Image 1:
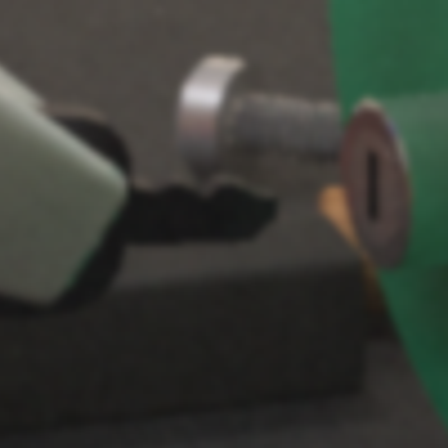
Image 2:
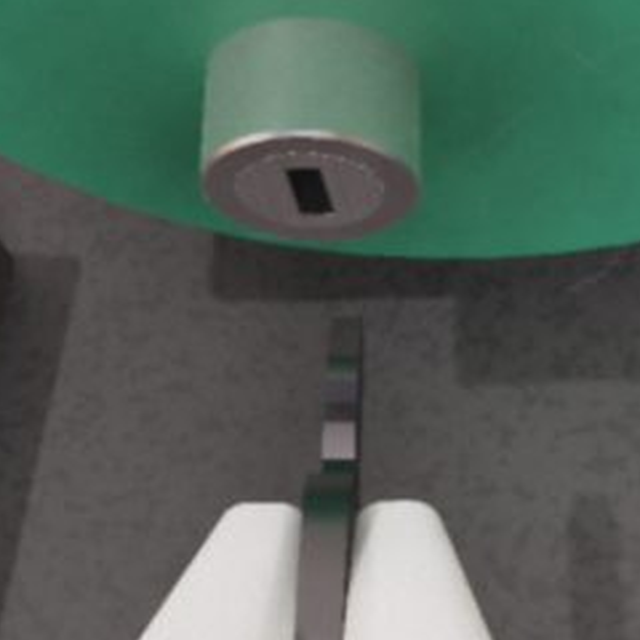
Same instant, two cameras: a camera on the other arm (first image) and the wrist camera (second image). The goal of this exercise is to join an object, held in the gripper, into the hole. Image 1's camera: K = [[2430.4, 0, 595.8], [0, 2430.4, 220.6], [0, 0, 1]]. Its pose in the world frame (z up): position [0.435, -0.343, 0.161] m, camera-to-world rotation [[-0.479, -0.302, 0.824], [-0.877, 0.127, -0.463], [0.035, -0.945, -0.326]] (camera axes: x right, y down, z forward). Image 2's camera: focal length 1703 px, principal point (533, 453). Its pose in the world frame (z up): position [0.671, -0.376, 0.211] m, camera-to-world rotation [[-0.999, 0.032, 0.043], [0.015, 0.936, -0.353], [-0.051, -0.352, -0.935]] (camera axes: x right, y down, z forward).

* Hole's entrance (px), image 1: (373, 187)
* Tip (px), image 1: (273, 204)
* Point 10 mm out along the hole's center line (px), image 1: (298, 196)
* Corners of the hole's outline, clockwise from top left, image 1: (368, 148), (379, 155), (379, 226), (367, 217)
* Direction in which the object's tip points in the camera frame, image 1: [0.87, -0.03, 0.49]
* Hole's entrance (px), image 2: (310, 191)
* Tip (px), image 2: (348, 323)
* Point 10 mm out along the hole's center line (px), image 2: (307, 283)
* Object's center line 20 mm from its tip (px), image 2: (338, 517)
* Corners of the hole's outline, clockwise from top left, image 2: (284, 168), (319, 167), (335, 213), (301, 214)
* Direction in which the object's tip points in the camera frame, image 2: [-0.01, -0.90, 0.44]
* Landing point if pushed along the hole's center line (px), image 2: (351, 184)
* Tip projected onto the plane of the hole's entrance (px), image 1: (387, 189)
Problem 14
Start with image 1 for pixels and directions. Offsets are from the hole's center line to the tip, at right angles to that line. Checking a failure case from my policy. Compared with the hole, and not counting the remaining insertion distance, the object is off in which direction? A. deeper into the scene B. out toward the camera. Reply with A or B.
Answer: B
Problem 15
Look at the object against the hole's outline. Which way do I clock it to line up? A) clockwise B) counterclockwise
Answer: B
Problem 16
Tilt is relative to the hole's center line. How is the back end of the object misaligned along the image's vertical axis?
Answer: Tilted up
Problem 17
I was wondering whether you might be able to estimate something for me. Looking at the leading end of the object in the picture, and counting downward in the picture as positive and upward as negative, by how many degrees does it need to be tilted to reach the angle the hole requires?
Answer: -5°
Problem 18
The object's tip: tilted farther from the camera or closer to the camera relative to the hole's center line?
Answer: Farther
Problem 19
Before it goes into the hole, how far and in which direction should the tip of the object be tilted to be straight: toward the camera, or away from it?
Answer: 2° toward the camera
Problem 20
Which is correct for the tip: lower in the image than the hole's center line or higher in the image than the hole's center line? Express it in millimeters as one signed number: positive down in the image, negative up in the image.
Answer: +1
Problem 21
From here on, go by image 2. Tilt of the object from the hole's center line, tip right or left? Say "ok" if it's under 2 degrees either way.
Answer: ok
